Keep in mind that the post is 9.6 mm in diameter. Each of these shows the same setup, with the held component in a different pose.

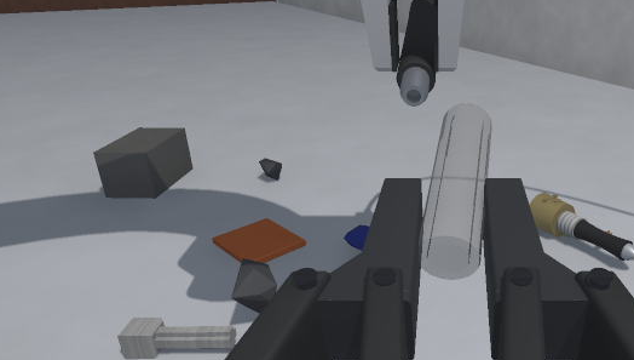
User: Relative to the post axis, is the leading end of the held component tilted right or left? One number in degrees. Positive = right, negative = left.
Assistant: 5

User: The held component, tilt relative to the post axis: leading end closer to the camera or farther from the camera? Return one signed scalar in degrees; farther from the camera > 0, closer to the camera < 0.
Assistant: -7

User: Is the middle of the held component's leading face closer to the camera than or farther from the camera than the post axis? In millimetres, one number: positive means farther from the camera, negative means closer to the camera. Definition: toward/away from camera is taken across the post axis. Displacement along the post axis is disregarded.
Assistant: 0.3

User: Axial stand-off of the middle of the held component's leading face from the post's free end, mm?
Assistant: 17.1 mm

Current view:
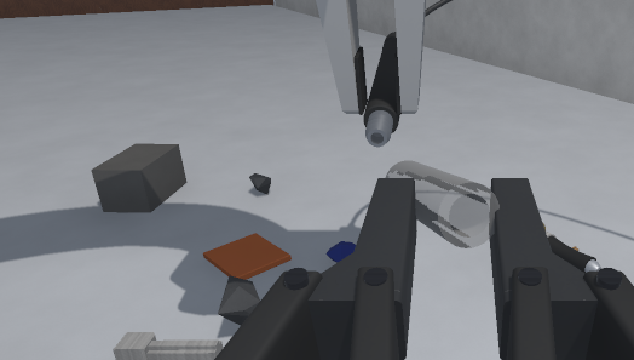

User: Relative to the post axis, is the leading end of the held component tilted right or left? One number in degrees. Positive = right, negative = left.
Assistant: -14

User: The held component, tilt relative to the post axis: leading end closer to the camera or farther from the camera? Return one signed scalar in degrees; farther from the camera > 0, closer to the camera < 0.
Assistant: 30

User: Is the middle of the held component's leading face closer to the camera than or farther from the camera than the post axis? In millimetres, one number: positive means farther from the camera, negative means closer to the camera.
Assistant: -4.0

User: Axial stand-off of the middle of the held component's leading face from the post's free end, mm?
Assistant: 31.3 mm

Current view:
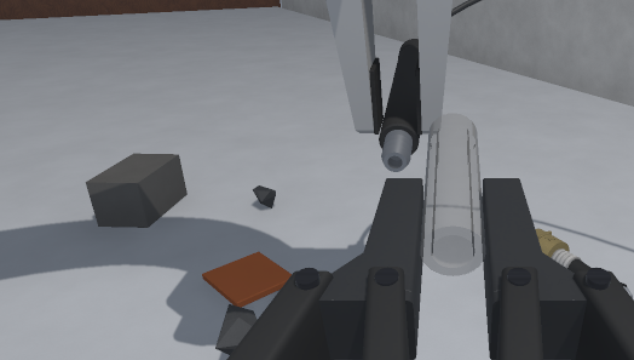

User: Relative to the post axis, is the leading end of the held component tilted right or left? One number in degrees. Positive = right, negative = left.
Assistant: -1

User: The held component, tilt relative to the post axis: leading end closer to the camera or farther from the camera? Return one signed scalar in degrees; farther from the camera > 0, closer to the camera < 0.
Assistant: 0

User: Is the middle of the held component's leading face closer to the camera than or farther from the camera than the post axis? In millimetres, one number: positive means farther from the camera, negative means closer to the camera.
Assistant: -12.5

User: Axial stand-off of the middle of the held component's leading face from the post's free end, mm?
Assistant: 0.2 mm

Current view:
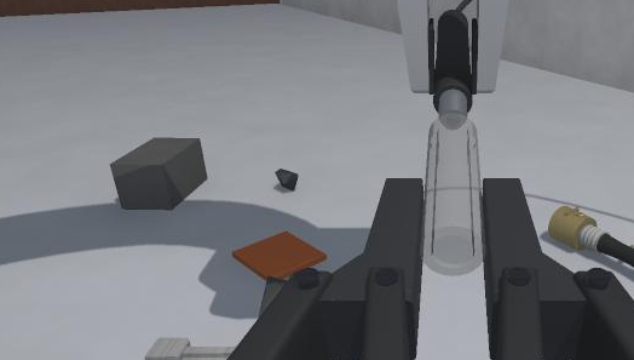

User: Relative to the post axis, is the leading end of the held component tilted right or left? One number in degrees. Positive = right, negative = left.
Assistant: 0

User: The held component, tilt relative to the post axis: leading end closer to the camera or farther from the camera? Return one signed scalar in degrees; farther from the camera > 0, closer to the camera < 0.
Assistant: 0

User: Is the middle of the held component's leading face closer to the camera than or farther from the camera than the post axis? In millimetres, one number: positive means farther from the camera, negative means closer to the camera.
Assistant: 0.0

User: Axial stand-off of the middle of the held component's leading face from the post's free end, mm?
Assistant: 9.8 mm

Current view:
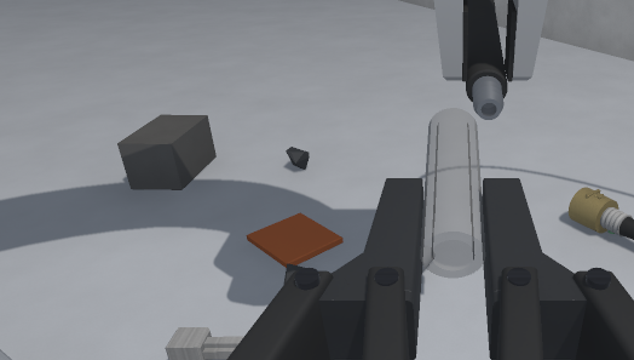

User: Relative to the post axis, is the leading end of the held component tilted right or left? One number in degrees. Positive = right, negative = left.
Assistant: 0

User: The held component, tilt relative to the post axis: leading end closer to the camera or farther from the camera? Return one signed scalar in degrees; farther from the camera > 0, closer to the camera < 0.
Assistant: 0

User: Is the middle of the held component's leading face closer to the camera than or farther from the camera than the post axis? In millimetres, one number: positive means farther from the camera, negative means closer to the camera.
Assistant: 4.1

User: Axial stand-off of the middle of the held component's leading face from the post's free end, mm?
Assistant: 3.4 mm

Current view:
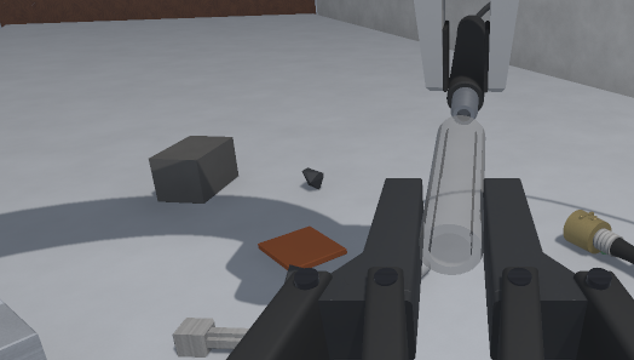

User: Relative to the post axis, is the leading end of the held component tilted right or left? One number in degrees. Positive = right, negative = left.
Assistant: 0

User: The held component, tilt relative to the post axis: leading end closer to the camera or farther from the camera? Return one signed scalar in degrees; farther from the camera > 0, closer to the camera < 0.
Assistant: 0

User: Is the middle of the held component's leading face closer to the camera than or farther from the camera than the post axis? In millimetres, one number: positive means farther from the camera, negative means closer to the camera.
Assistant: -2.5

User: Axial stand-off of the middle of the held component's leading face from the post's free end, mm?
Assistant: 20.4 mm

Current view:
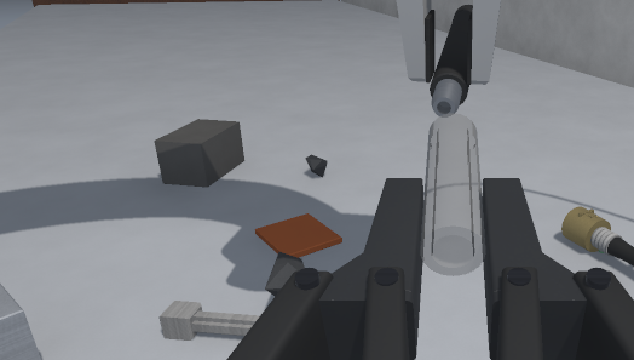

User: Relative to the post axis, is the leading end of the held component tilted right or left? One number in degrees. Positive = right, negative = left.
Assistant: -6

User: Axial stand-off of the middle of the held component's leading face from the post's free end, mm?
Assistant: 17.4 mm

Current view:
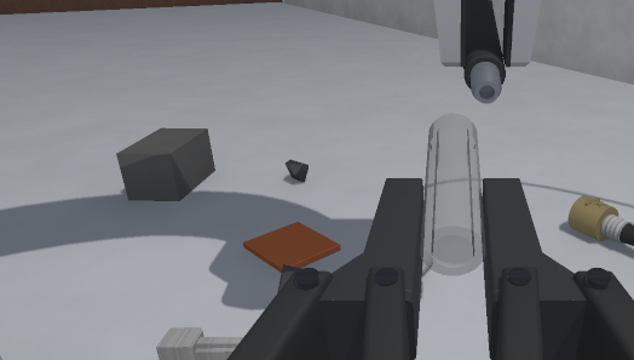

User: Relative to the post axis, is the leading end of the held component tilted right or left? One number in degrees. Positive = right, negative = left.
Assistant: 0

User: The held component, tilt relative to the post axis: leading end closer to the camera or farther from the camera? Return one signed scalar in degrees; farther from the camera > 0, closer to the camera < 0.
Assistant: 0

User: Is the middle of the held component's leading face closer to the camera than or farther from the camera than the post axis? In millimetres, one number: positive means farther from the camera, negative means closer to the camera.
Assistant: 10.8

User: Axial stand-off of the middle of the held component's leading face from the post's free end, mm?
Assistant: 5.8 mm
